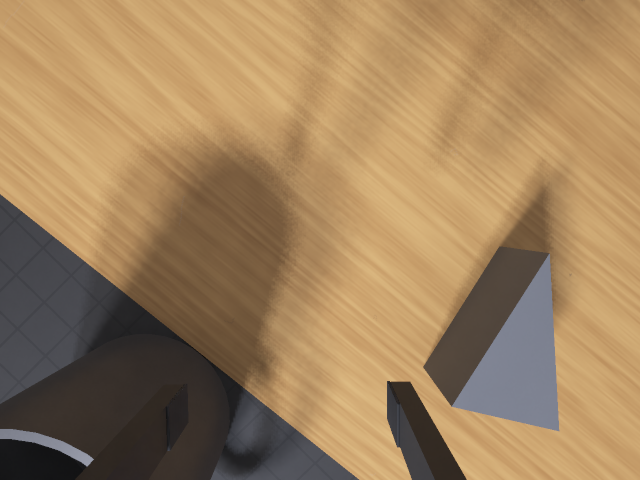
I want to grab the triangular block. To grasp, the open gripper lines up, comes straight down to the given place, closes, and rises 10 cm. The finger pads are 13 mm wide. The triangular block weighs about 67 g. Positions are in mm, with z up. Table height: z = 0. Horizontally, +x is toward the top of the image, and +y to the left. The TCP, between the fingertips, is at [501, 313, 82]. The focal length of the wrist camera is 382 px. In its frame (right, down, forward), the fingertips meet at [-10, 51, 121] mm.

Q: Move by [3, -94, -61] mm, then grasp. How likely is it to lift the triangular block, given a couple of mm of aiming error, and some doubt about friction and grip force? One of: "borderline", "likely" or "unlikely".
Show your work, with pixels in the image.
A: Open fingertips: [427, 335] and [558, 333]
Their height above the table: 21 mm
Way in: clear.
The fingers overlap it by 23 mm from their tips.
Width at the pads: 32 mm
Once gripped, the pads press on it about 20° from head-on.
Weight: about 67 g
Center of mass: [495, 347], 6 mm horizontally from the middle of where it's gripped
The pads can hold that.
Answer: likely
